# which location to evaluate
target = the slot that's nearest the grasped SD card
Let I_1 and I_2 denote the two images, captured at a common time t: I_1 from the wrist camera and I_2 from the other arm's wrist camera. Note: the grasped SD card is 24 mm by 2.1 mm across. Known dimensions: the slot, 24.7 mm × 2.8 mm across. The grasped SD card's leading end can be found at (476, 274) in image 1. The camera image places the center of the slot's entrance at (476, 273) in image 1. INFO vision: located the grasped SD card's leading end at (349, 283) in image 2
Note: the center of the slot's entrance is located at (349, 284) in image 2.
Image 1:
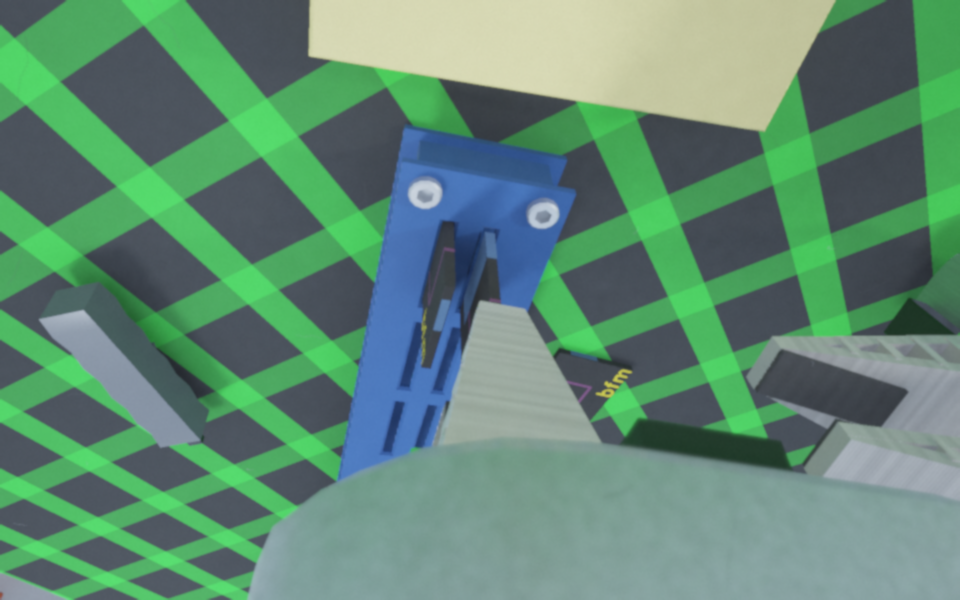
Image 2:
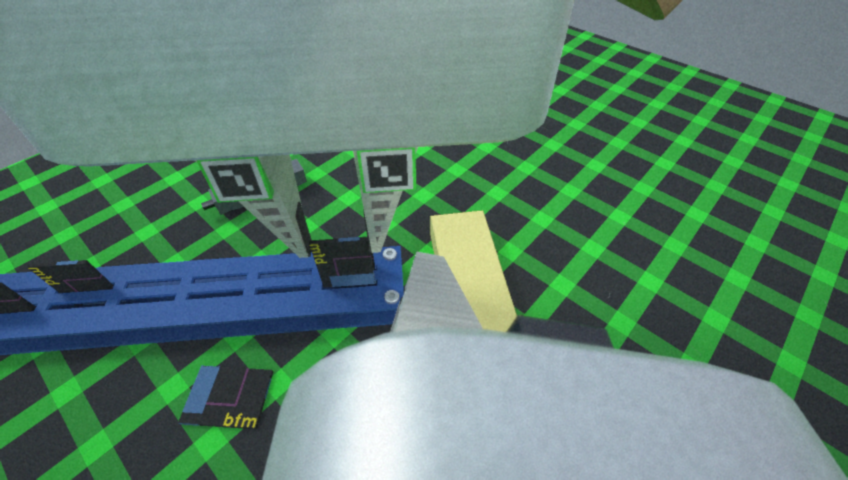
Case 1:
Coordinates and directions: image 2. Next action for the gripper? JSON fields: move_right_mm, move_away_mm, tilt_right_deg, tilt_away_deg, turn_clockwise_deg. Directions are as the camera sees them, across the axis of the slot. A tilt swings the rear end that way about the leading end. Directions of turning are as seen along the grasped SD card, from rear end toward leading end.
{"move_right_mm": 0.0, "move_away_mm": 0.0, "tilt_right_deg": 0, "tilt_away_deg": 0, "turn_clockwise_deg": 0}
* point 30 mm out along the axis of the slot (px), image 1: (483, 377)
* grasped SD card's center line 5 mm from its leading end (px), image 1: (477, 289)
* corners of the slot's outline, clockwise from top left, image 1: (484, 229), (496, 231), (469, 312), (458, 311)
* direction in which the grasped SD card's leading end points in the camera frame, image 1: [-0.04, -0.69, 0.72]
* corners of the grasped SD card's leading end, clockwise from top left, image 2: (323, 284), (375, 280), (375, 283), (323, 287)
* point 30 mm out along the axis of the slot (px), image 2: (339, 243)
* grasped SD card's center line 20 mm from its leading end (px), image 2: (343, 257)
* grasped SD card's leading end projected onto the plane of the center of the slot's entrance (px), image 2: (349, 284)
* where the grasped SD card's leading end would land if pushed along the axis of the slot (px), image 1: (476, 273)
